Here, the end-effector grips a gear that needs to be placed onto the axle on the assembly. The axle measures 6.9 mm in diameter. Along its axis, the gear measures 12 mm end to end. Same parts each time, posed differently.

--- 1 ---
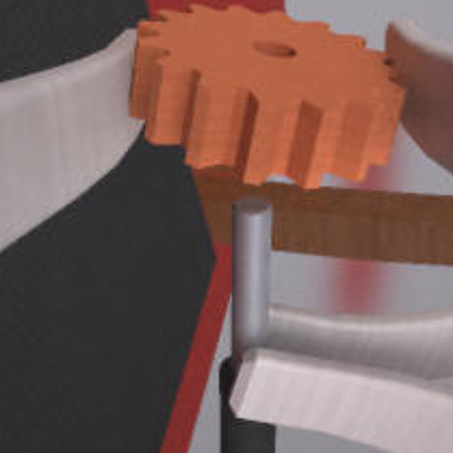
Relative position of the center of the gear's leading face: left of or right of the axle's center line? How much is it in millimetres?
Right, 1 mm
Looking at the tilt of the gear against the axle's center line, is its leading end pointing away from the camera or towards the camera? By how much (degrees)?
Away, 6 deg
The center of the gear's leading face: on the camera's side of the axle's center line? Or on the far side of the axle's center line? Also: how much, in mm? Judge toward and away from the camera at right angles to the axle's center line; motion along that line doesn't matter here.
0 mm
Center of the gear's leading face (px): (260, 117)

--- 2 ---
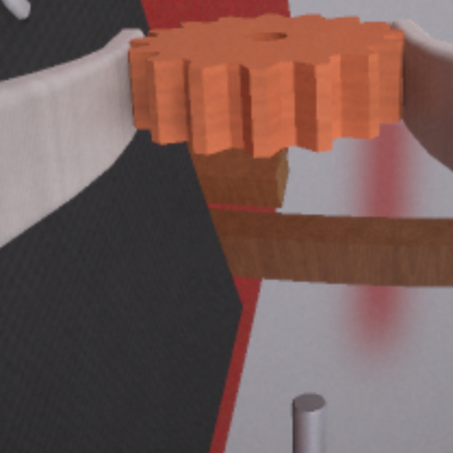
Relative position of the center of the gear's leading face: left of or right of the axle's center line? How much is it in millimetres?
Left, 6 mm
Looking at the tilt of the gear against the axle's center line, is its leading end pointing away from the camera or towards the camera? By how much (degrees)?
0 deg
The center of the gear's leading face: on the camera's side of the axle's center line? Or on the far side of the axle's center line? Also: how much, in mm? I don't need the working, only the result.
0 mm
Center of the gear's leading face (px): (268, 109)

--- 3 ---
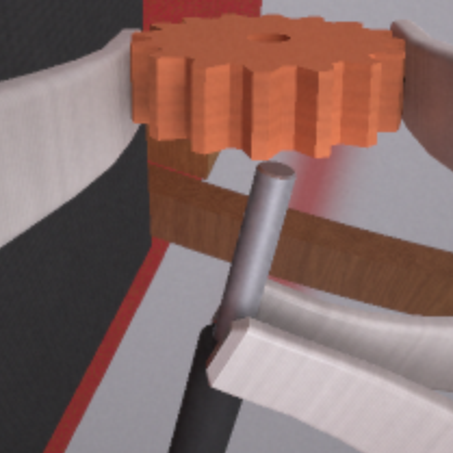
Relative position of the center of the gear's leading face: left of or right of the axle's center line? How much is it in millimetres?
Left, 4 mm
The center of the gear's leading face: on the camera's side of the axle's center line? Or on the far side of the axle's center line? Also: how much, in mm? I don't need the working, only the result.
Camera's side, 1 mm
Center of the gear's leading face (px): (266, 110)

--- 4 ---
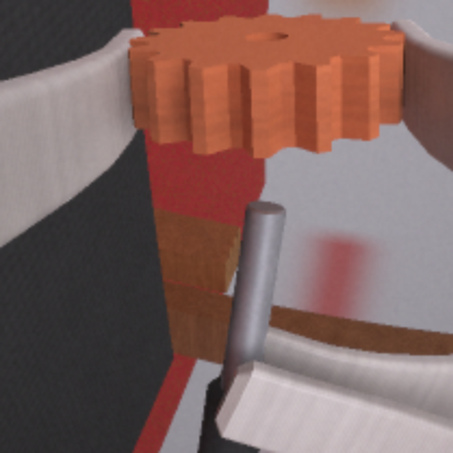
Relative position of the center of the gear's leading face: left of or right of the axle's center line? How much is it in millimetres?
Left, 2 mm
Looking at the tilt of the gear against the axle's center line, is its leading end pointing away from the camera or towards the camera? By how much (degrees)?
Away, 9 deg
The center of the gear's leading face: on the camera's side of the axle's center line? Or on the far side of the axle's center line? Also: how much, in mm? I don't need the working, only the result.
Camera's side, 1 mm
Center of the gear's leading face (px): (268, 109)
